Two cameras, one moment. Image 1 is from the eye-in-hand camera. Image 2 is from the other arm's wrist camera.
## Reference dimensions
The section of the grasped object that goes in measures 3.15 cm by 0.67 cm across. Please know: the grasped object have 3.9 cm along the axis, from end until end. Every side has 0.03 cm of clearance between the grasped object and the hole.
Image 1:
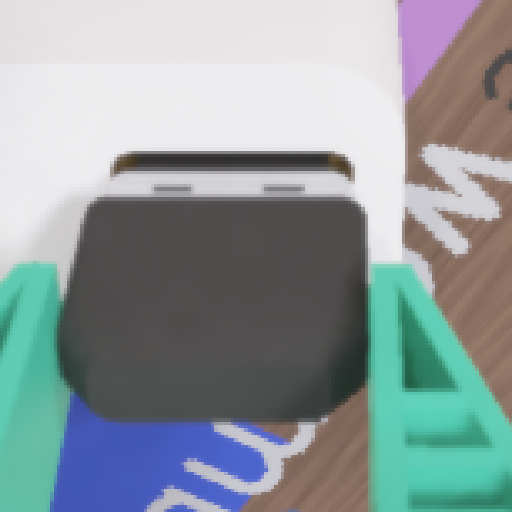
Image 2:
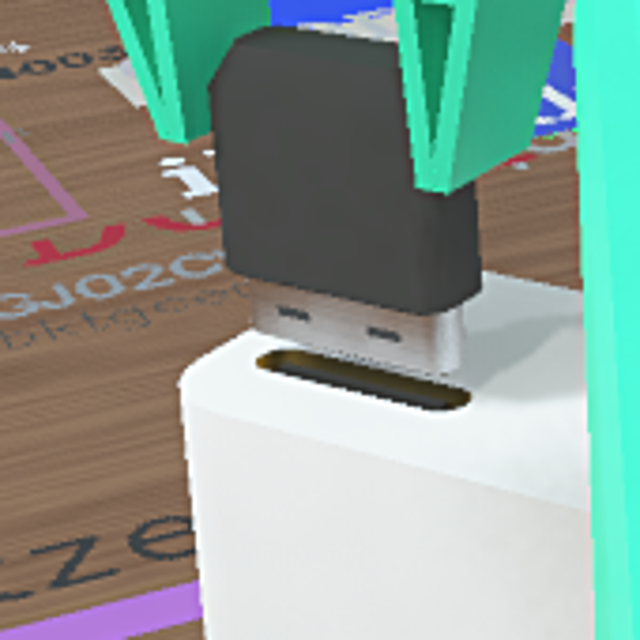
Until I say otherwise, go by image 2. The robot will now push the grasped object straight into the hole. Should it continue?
Yes. It's lined up and straight, so push it straight in.
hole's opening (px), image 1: (232, 174)
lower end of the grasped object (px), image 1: (230, 193)
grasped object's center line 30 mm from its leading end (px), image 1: (214, 341)
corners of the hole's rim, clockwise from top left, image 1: (108, 150), (354, 150), (353, 197), (114, 197)
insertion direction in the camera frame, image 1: [0.03, -0.64, 0.77]
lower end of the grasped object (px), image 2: (356, 344)
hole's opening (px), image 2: (361, 379)
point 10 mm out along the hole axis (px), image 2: (355, 305)
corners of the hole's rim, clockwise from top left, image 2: (244, 365), (280, 344), (482, 393), (448, 416)
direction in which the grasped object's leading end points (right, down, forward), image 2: [0.07, 0.96, 0.28]
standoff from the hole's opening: 5 mm
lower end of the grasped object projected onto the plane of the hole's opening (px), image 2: (359, 379)
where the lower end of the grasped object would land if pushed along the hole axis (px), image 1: (233, 172)
